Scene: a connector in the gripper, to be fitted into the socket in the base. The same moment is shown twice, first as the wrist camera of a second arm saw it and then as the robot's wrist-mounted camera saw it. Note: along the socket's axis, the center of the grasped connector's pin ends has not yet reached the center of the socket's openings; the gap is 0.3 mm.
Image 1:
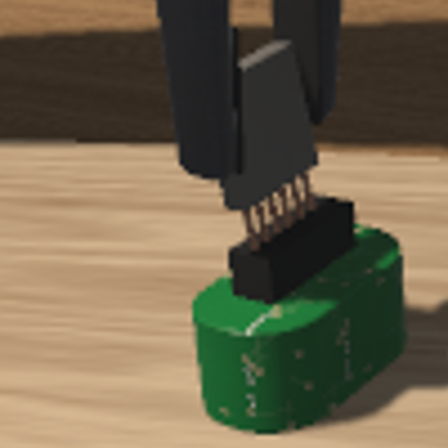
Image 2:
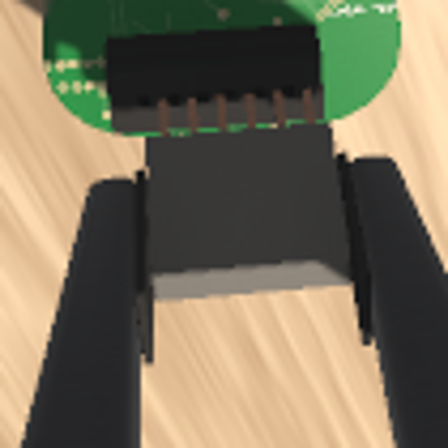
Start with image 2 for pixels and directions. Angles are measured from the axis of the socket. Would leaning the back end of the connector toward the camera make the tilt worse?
No
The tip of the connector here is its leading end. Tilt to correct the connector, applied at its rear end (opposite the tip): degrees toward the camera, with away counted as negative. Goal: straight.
10°
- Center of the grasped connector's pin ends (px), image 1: (284, 228)
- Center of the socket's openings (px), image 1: (292, 225)
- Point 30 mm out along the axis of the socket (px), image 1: (277, 61)
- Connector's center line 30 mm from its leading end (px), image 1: (244, 63)
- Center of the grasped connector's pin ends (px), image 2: (235, 98)
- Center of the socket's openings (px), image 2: (216, 97)
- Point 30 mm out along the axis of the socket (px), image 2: (227, 246)
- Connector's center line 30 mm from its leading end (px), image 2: (252, 280)
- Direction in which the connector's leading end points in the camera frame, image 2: [-0.09, -0.77, 0.63]
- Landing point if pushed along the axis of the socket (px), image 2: (234, 97)
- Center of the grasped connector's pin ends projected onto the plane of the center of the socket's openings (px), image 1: (284, 230)
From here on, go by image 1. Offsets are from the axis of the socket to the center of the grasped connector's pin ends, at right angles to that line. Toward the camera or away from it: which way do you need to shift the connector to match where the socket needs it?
Away
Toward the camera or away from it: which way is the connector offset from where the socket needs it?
Toward
